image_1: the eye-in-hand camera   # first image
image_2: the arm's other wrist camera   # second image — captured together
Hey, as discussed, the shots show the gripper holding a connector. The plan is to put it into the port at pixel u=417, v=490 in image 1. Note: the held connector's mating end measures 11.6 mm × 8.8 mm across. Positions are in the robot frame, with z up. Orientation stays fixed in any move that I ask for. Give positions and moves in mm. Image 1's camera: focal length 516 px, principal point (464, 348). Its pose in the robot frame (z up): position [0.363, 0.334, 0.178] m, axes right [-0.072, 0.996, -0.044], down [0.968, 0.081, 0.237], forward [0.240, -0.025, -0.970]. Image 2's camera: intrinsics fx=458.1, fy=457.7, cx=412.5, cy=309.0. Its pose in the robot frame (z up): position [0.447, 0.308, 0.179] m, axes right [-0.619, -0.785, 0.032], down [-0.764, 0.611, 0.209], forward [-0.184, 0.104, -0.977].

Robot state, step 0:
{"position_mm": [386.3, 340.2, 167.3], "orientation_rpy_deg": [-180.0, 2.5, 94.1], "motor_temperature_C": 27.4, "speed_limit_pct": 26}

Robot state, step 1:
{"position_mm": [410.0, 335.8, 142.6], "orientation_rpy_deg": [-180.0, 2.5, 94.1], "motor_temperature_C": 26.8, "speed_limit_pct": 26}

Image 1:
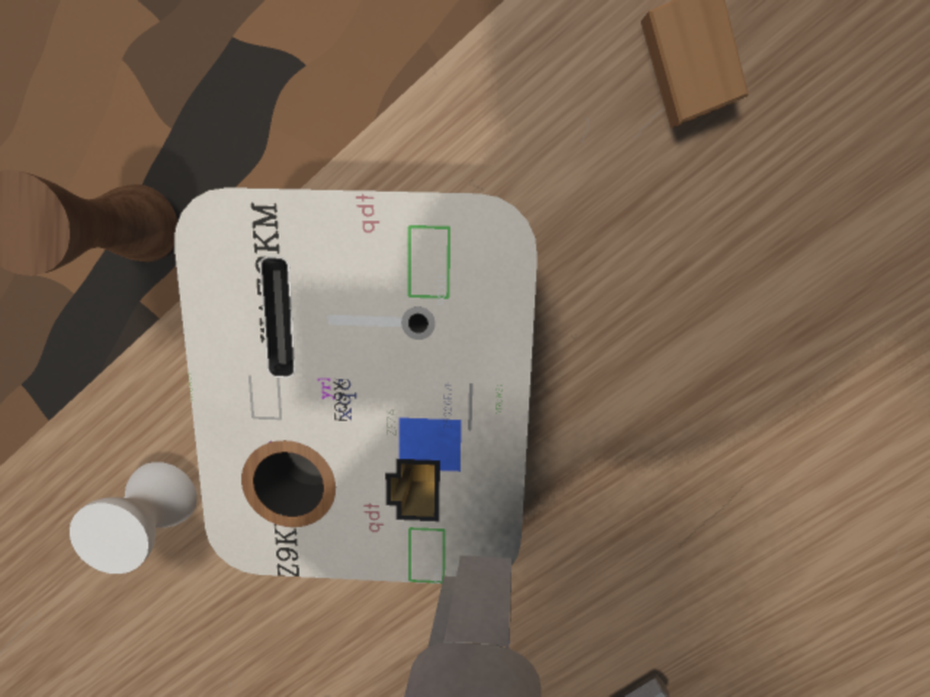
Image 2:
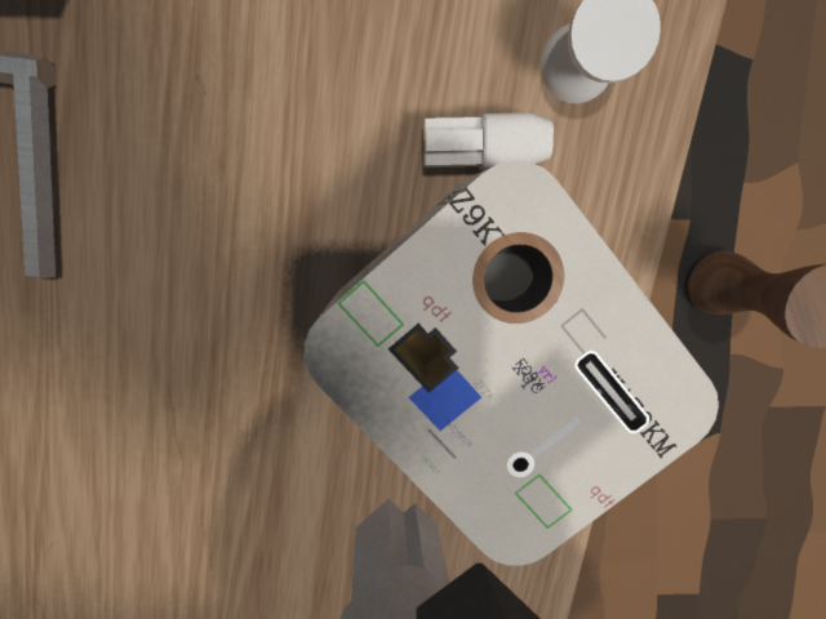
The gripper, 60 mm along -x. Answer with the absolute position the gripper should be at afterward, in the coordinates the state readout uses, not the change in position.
[350.0, 335.8, 142.6]
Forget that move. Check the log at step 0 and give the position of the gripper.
[386.3, 340.2, 167.3]
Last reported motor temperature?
26.8 C
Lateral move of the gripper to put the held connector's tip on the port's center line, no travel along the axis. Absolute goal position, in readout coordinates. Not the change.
[418.1, 322.0, 142.6]
